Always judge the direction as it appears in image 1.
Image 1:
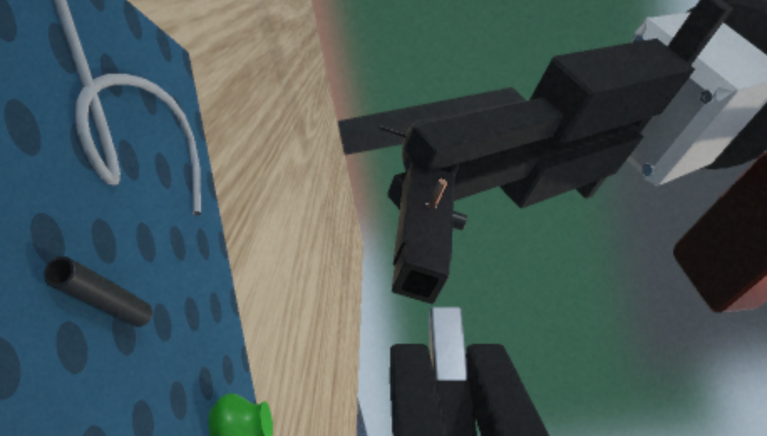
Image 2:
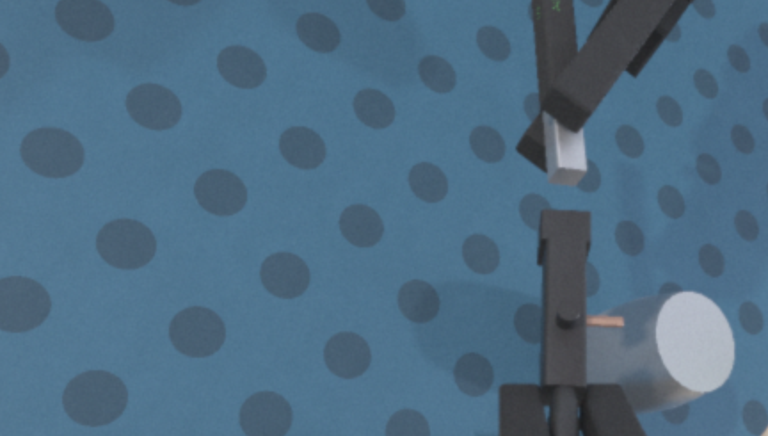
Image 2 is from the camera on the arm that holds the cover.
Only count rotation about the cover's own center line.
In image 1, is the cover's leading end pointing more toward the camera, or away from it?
Toward
